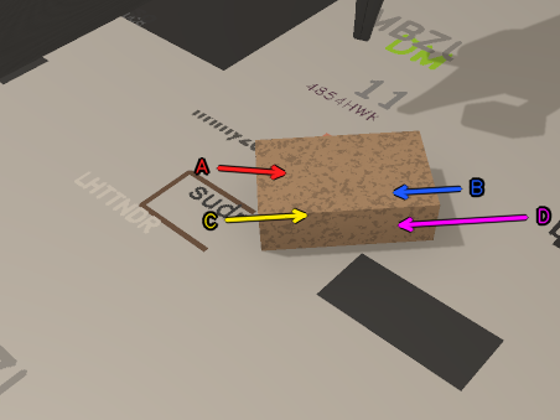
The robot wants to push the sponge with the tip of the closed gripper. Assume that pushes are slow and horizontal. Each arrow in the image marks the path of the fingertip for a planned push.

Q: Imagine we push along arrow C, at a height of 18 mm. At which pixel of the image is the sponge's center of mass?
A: (342, 189)

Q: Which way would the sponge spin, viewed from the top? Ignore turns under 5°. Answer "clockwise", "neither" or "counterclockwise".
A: counterclockwise
